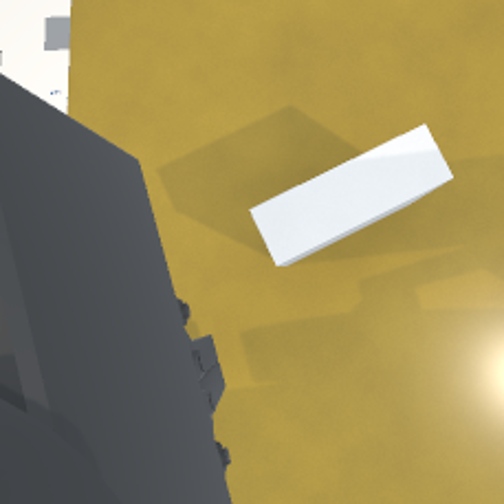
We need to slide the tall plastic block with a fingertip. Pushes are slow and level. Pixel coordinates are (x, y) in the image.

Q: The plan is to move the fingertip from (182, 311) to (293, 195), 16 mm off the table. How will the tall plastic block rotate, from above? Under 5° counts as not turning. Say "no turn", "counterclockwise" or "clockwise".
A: clockwise
